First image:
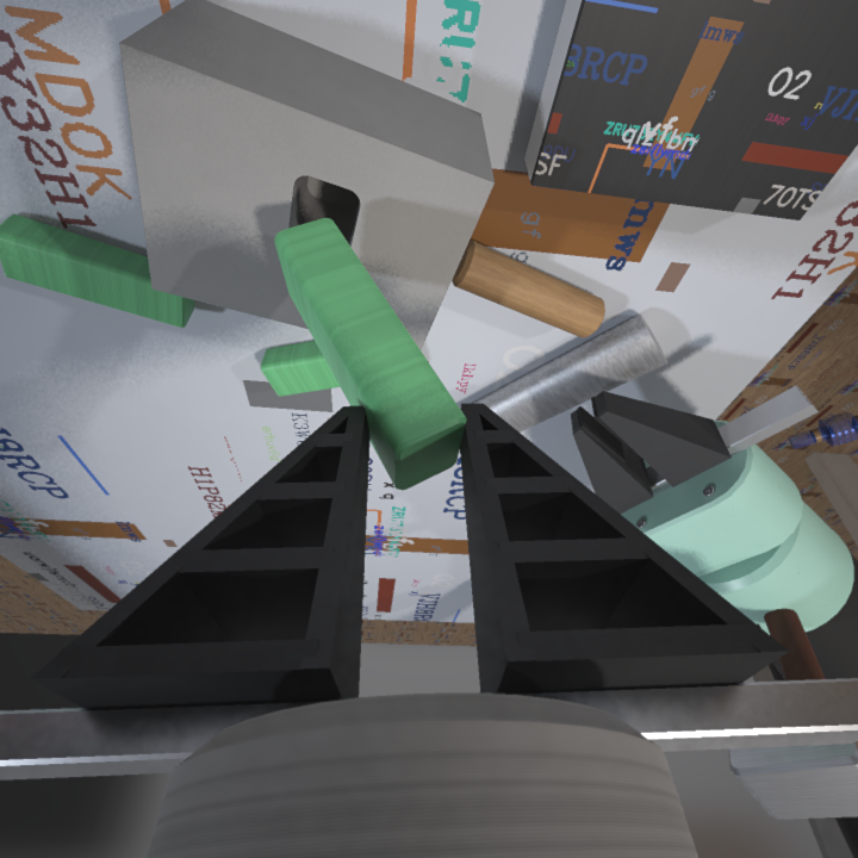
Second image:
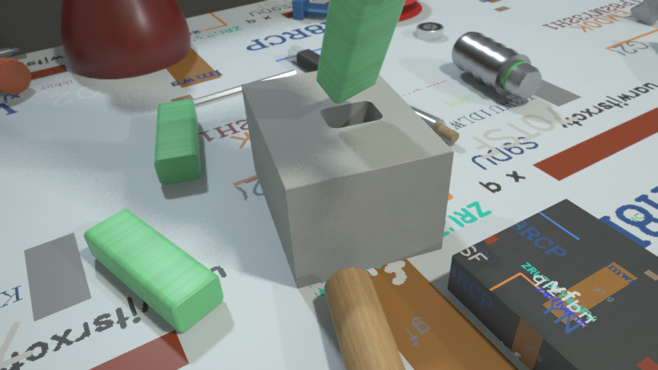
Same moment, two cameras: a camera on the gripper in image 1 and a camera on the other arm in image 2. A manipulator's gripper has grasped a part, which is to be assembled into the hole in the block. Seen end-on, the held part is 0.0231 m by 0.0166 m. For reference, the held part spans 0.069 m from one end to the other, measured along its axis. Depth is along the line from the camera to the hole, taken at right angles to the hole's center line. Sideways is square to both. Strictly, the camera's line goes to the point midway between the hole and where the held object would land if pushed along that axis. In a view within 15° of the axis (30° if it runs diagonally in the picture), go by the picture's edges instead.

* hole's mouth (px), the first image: (322, 224)
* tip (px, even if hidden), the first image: (309, 258)
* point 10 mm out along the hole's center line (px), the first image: (317, 242)
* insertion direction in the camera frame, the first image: [0.00, -0.78, 0.62]
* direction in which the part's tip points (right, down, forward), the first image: [-0.48, -0.77, 0.41]
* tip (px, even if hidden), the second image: (346, 80)
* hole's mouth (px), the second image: (351, 114)
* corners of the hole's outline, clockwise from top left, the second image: (318, 109), (369, 99), (385, 118), (330, 129)
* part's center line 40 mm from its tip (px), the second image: (363, 15)
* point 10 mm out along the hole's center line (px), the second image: (350, 94)
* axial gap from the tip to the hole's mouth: 16.1 mm
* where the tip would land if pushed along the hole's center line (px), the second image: (347, 113)
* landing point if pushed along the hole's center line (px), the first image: (318, 228)
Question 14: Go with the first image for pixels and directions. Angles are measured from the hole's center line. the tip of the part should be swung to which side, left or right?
right
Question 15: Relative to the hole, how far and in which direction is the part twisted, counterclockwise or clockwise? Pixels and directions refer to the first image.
It's twisted 19° counterclockwise.
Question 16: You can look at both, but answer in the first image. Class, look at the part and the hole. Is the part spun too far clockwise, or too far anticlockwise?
anticlockwise
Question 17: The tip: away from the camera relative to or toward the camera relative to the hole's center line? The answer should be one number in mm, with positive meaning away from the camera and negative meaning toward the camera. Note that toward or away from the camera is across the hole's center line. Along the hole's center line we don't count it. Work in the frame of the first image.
1.7
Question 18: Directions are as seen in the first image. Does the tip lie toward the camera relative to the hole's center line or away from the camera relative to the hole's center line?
away
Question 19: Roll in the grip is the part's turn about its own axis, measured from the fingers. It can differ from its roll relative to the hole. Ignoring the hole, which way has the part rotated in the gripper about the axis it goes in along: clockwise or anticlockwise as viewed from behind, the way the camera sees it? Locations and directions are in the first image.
clockwise
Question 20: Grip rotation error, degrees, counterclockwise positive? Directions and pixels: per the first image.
-2°
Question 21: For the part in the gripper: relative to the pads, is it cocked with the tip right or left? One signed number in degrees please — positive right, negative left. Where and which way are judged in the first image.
-27
